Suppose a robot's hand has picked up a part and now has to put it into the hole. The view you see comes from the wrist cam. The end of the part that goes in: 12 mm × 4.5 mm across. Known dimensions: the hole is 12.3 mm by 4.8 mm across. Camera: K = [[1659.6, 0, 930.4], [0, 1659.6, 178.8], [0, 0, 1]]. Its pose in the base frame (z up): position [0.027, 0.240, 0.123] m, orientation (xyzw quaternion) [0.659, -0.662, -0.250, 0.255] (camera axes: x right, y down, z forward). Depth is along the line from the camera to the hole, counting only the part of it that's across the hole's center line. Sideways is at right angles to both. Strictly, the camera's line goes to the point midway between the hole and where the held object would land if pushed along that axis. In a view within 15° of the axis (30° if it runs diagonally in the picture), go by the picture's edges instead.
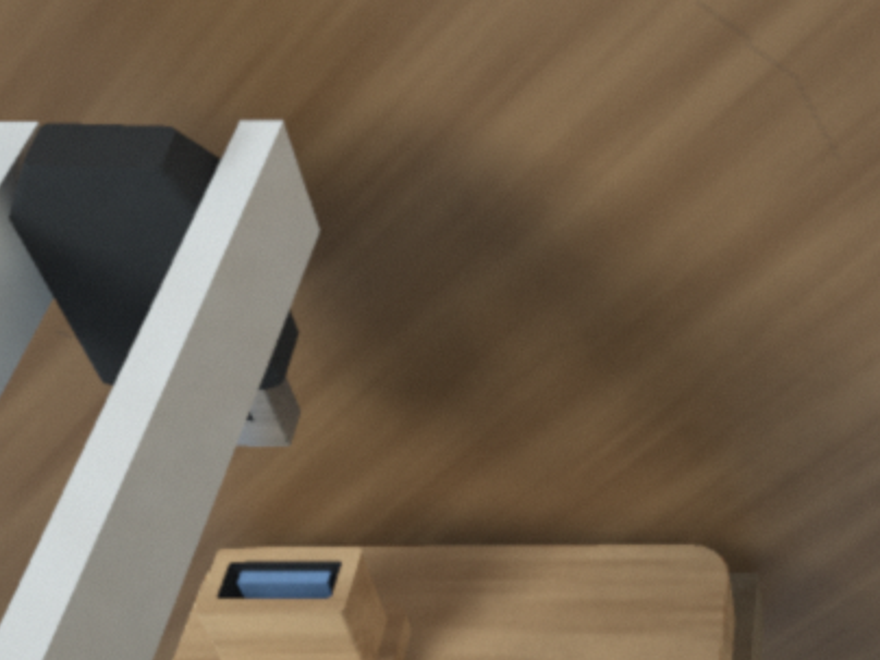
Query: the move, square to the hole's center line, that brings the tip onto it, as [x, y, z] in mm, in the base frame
[0.0, -0.1, 3.9]
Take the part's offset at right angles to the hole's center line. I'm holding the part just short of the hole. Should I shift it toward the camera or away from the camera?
I should shift it toward the camera.
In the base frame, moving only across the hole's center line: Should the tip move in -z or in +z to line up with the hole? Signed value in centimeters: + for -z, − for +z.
-0.4
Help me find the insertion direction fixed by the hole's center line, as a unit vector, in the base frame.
[-1.00, 0.00, 0.00]
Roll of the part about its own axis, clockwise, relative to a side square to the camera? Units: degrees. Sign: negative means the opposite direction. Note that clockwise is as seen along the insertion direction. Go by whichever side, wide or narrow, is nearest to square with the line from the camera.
+34
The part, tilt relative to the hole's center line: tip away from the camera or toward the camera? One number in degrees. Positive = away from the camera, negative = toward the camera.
+7
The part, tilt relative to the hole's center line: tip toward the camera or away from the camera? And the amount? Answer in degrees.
7° away
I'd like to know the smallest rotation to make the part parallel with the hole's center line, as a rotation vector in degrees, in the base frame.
[0, 6, 2]
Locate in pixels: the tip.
x=236, y=427
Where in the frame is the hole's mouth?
x=279, y=579
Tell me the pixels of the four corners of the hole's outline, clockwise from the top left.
x=229, y=561, x=343, y=560, x=331, y=598, x=215, y=599
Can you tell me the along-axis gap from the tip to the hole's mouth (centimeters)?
2.1
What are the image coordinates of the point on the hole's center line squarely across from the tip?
x=225, y=458
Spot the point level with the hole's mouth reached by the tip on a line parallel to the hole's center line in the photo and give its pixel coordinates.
x=289, y=549
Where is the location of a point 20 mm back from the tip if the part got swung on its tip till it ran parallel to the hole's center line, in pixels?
x=176, y=288
